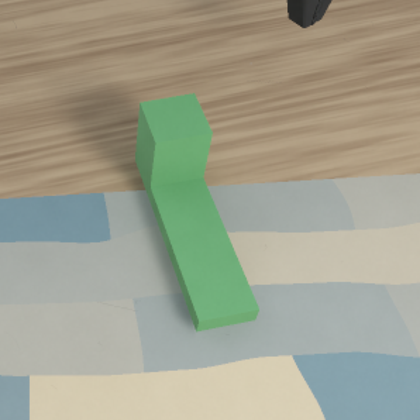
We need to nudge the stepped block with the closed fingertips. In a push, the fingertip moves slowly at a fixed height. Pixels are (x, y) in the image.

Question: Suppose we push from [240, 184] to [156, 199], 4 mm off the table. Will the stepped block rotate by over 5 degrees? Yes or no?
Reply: Yes
